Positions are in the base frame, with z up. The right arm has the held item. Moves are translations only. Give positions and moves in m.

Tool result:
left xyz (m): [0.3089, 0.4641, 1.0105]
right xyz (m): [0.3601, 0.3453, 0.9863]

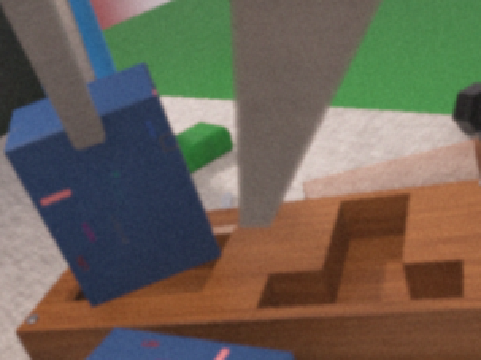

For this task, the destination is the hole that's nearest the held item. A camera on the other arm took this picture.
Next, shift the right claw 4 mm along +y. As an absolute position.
[0.3601, 0.3493, 0.9863]
